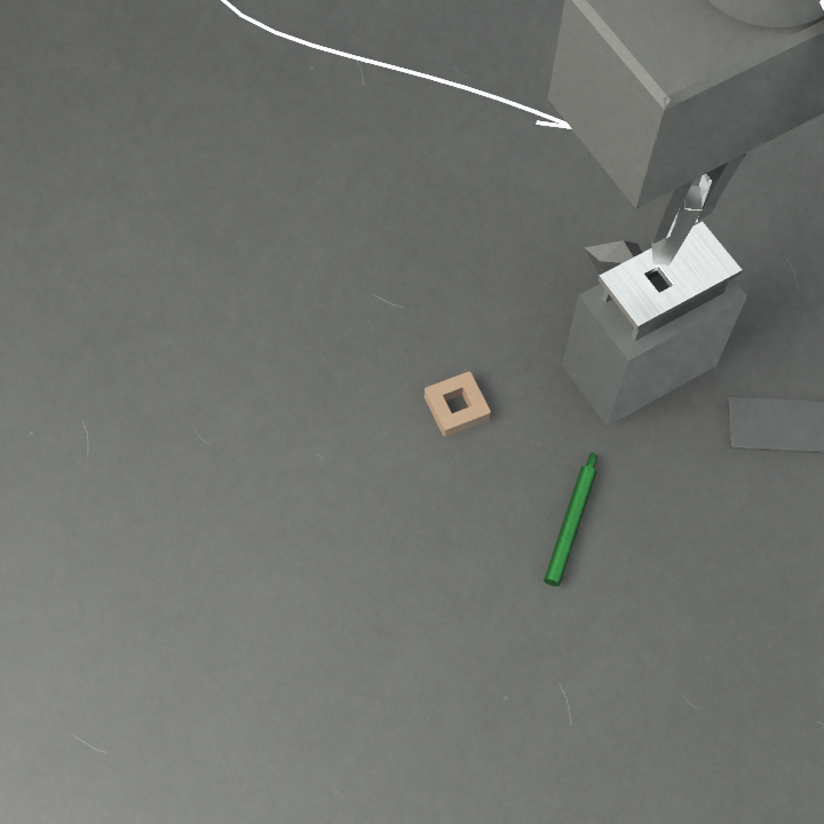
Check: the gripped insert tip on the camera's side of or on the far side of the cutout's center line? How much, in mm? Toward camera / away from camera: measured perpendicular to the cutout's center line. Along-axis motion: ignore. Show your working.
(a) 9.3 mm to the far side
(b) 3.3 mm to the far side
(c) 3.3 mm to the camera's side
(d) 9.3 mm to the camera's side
Tip at (660, 253), cutout at (658, 278)
Gap along the axis ≈ 24.4 mm
Pushed straight in, it lands at (650, 282)
Its miss has a component of 6.1 px towards the camera
Scale that way ≈ 1.86 px/mm
Offset = 6.1 / 1.86 = 3.3 mm
So: c
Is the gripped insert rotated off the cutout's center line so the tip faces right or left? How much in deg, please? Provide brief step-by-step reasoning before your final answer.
Tip at (660, 253)
30 mm back along its center line: (679, 219)
If it were straight, that would be at (672, 214)
The difference has a component of 8.2 px right
At about 2.41 px/mm, that's 8.2 / 2.41 = 3.4 mm
Its rear end leans asin(3.4 / 30) = 7° that way, so its tip points left
So: 7° left
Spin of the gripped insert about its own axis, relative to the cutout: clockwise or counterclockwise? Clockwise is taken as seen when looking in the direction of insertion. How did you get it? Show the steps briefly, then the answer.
Across its tip, its midline runs from (652, 253) to (668, 254)
Matched to the cutout, that would run from (653, 257) to (667, 250)
So it's rolled about 31° clockwise
So: Clockwise
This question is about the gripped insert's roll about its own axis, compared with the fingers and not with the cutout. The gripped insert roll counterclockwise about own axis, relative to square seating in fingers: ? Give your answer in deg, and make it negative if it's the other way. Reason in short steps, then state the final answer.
Across its tip, its midline runs from (652, 253) to (668, 254)
Square in the fingers, that would run from (653, 257) to (667, 250)
So it's rolled about 31° clockwise
So: -31
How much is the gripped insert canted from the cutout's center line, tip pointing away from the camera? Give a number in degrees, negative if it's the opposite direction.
3
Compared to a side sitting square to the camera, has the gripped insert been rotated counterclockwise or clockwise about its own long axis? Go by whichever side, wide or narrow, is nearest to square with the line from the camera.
Counterclockwise
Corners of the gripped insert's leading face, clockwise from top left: (651, 241), (667, 242), (669, 265), (652, 264)
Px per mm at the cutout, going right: 2.2
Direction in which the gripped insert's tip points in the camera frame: [-0.11, 0.37, 0.92]
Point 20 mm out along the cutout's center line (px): (666, 255)
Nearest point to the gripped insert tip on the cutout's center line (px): (668, 249)
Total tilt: 7°
